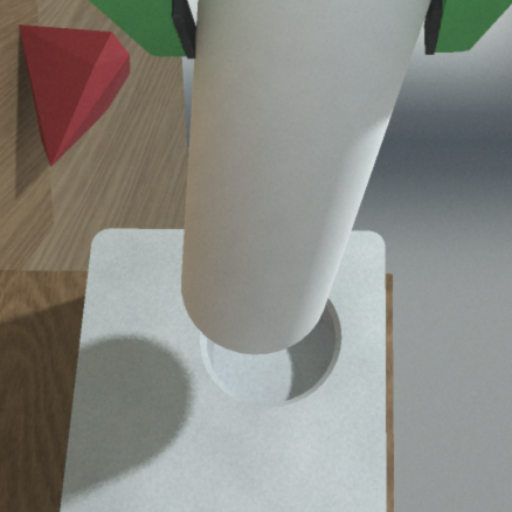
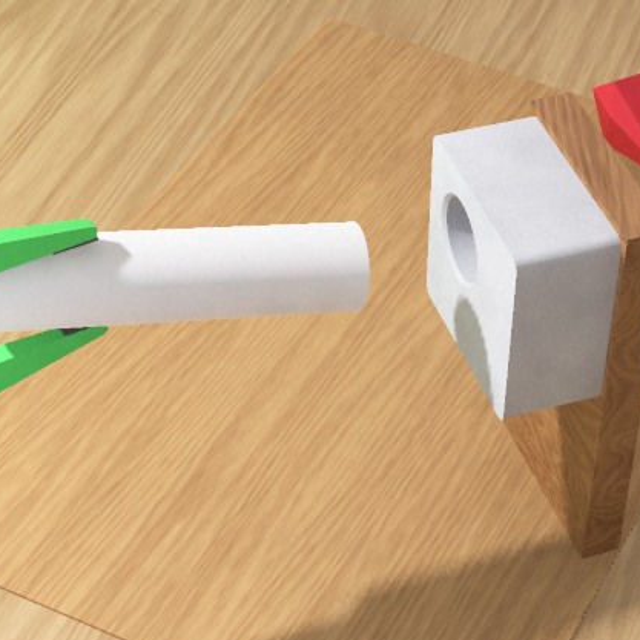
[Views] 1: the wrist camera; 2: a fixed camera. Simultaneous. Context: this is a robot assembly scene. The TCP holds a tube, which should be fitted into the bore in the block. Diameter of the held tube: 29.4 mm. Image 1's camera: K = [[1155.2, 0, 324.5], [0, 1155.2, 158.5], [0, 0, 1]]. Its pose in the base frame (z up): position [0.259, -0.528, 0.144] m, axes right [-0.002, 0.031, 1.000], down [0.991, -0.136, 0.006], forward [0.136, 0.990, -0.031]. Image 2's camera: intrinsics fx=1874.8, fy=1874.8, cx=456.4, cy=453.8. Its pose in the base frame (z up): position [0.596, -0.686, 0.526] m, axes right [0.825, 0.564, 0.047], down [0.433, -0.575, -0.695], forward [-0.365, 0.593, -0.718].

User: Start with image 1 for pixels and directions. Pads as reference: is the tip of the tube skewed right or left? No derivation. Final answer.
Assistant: left
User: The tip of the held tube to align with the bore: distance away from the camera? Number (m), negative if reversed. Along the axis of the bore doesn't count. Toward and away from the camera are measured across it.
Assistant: 0.0008
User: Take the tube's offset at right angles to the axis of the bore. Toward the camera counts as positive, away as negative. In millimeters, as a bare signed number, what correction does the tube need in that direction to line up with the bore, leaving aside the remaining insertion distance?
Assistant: -0.8
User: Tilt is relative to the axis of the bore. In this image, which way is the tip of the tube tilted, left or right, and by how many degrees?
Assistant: Left, 9 degrees
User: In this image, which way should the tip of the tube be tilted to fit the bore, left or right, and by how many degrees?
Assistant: Right, 9 degrees
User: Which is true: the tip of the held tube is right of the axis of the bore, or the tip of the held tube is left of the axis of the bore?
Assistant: left
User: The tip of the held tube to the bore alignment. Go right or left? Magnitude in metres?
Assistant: right, 0.0009 m
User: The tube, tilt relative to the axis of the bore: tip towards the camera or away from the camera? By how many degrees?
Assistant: towards, 1°
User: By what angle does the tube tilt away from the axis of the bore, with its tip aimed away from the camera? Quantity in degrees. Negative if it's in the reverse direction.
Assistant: -1
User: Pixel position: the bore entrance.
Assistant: [270, 337]
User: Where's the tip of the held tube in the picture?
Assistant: [254, 284]
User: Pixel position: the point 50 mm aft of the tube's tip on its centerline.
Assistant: [278, 163]
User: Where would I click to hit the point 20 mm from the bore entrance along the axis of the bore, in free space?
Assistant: [264, 308]
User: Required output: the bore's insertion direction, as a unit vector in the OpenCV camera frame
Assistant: [0.02, 0.44, 0.90]
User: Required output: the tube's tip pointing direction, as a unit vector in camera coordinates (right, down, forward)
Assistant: [-0.13, 0.49, 0.86]
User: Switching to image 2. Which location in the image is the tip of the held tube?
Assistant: [355, 266]
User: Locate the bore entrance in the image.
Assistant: [459, 240]
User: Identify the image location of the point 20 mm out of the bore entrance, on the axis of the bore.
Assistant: [403, 252]
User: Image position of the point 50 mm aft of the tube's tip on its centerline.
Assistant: [207, 273]
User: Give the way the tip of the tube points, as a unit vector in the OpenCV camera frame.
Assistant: [0.93, -0.08, 0.36]
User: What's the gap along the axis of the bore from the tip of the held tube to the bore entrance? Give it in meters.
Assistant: 0.0373 m
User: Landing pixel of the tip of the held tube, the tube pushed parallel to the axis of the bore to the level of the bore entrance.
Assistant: [459, 244]
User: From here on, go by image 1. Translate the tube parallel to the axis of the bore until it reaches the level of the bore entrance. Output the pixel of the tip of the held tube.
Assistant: [267, 341]
